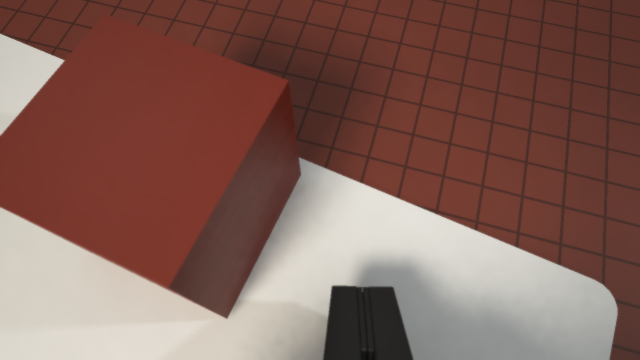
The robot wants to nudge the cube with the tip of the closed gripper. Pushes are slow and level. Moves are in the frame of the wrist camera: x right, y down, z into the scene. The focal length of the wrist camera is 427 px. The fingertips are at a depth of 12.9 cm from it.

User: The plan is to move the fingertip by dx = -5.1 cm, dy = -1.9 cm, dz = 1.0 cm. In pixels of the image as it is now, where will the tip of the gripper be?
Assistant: (199, 237)

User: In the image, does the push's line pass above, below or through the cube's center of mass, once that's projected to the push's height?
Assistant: Below it

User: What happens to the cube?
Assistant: It slides, and turns clockwise by about 20° (seen from above).

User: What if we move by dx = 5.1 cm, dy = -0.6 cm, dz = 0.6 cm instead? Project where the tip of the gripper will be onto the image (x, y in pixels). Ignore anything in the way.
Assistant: (519, 282)

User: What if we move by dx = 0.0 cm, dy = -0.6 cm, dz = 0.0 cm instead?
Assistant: (361, 284)

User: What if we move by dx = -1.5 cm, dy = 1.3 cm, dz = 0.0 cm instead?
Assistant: (310, 347)

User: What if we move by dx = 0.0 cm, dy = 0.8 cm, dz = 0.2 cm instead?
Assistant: (360, 328)
